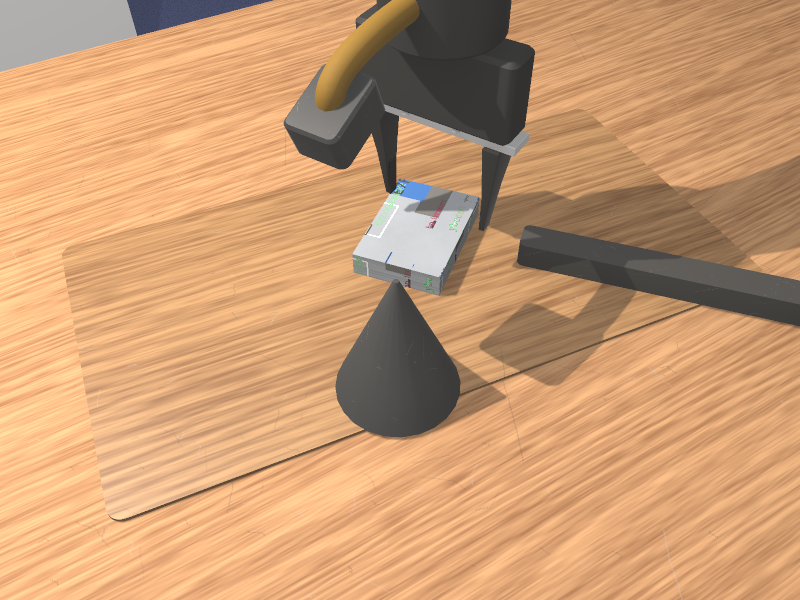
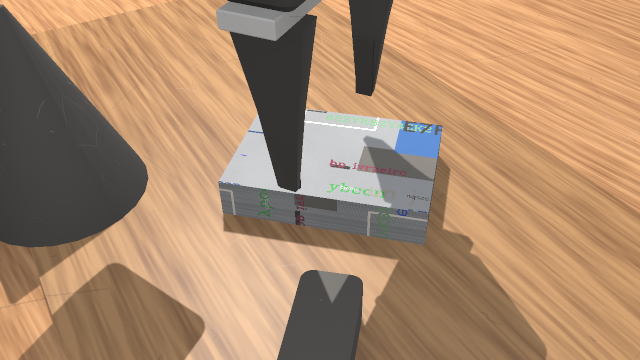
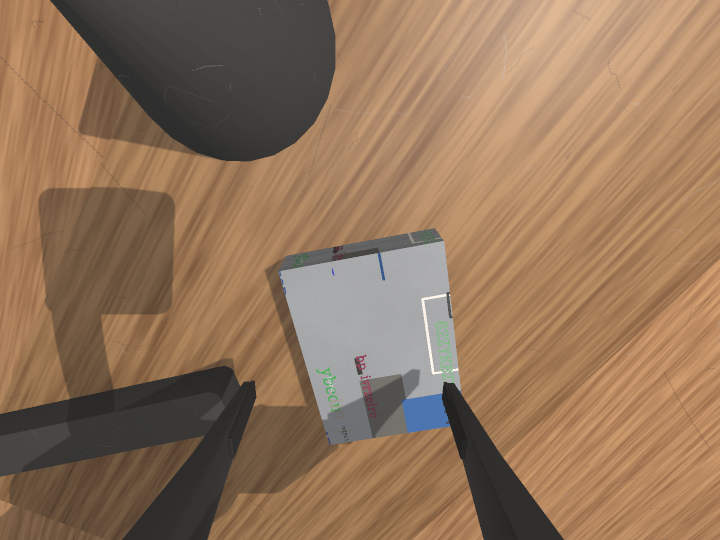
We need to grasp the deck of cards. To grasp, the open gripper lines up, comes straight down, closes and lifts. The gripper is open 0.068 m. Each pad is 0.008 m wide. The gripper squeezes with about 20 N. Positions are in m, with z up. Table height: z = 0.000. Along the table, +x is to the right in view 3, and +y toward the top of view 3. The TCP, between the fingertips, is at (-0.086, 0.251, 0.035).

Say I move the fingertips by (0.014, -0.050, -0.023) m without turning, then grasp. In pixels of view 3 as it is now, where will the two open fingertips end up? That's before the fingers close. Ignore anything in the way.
(308, 441) and (452, 442)

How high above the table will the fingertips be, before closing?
0.012 m

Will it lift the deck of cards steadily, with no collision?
No
